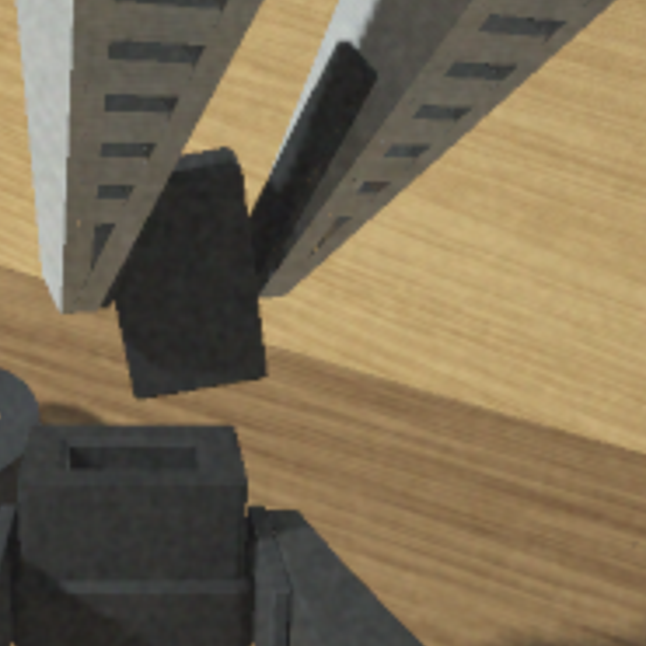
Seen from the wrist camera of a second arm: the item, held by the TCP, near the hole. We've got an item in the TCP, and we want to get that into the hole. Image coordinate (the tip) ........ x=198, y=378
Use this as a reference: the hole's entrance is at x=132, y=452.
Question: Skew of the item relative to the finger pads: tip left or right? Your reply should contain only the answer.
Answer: Right
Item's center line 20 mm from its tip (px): x=173, y=224

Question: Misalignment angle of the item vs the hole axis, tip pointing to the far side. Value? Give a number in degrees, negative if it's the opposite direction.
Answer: 9

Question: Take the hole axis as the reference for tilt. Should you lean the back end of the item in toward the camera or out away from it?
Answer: away
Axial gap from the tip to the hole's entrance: 10.9 mm

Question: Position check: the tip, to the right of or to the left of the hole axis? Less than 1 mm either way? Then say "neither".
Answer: Right

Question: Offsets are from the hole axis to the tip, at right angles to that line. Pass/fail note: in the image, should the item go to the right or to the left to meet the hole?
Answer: To the left

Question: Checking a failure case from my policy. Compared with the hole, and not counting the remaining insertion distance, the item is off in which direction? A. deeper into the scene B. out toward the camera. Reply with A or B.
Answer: B
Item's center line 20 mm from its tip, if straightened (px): x=203, y=214
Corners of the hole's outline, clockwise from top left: x=69, y=440, x=196, y=440, x=199, y=465, x=65, y=465
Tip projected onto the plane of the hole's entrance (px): x=196, y=460
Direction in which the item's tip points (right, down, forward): [0.17, 0.85, 0.50]

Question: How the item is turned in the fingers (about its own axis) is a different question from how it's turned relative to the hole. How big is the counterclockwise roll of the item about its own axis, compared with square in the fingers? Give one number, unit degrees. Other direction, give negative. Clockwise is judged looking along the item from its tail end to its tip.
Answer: -27
